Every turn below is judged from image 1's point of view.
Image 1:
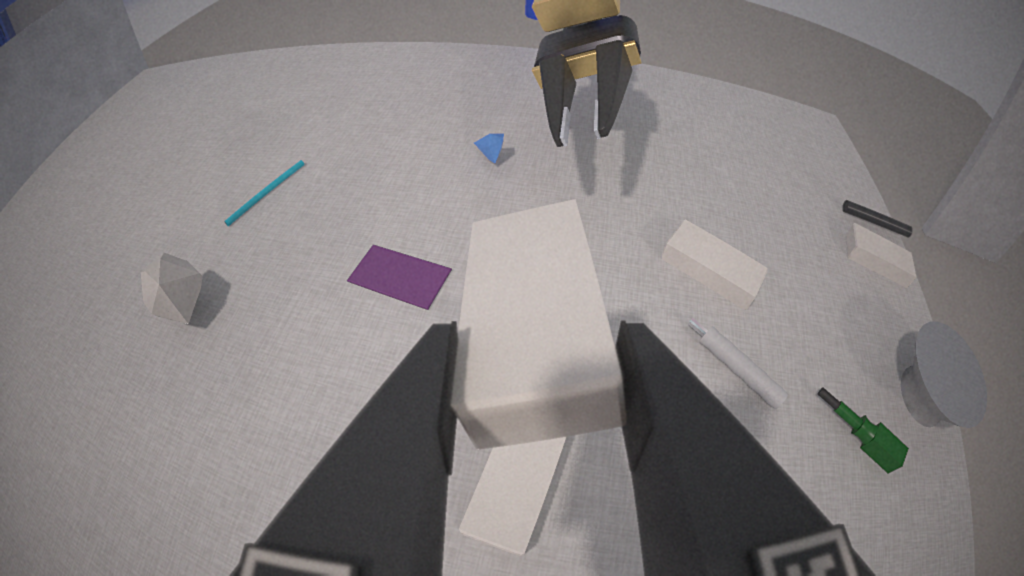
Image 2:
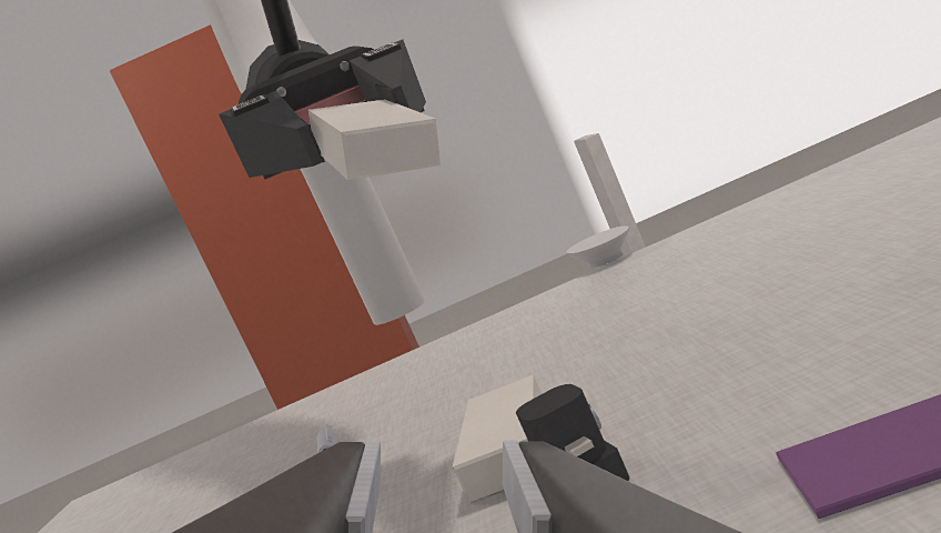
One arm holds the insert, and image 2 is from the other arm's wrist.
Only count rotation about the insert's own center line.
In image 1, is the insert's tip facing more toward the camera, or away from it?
away

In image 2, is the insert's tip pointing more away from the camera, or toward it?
toward

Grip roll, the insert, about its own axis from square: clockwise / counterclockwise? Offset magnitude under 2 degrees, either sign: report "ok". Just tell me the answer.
counterclockwise

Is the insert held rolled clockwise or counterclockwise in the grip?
counterclockwise
